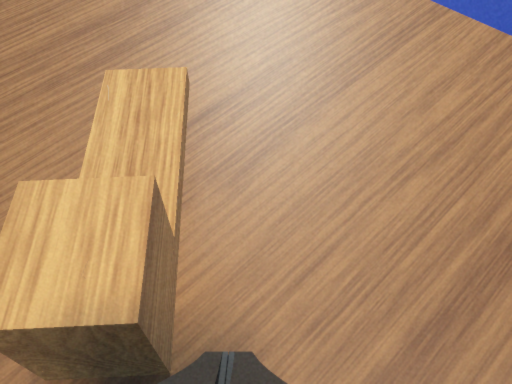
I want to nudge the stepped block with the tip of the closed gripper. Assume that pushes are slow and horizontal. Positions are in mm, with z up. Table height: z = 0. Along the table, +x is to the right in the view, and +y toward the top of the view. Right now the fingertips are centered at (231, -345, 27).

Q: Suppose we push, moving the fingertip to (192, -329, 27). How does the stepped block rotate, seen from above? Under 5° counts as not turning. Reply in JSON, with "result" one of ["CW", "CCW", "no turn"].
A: {"result": "CW"}
